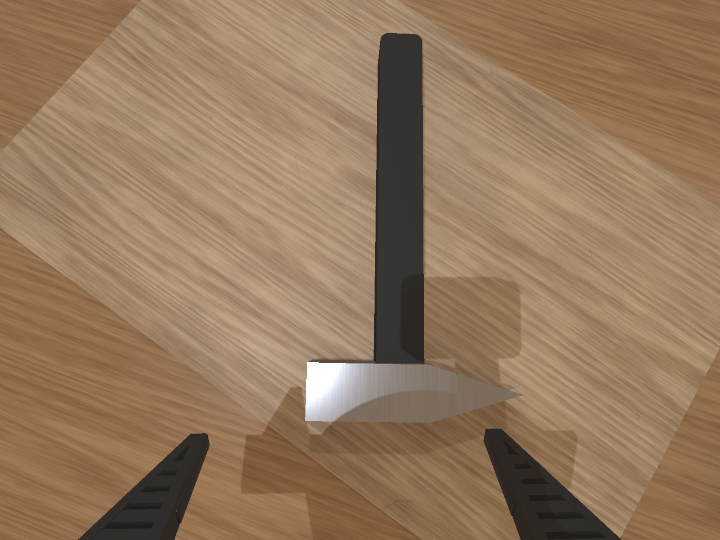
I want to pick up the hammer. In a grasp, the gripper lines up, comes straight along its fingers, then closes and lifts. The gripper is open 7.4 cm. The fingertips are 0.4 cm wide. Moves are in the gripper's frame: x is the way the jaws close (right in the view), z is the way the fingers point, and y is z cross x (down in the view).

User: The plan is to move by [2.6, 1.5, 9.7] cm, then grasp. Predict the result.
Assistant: It's held firmly, and lifts cleanly.

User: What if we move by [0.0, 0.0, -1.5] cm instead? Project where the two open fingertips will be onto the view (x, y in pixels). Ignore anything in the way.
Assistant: [189, 490] and [503, 484]

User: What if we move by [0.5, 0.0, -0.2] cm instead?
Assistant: [224, 445] and [504, 441]

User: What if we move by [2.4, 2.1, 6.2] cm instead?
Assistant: [318, 356] and [489, 354]

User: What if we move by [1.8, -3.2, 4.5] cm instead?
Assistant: [289, 260] and [509, 259]

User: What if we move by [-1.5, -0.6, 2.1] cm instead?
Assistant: [176, 370] and [417, 367]

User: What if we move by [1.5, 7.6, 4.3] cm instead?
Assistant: [298, 483] and [463, 479]
